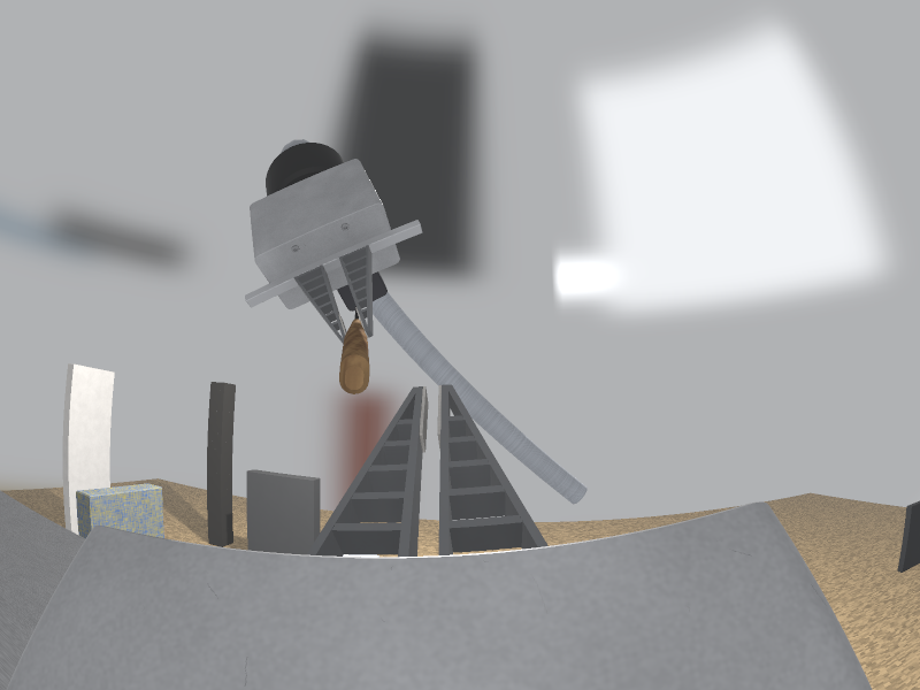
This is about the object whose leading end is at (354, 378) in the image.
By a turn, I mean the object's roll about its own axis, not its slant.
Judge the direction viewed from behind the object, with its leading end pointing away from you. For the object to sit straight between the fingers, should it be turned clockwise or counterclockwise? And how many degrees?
28.1 degrees clockwise
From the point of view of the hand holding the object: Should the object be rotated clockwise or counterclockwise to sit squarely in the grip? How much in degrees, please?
28.1 degrees clockwise
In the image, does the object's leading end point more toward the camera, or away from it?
Toward
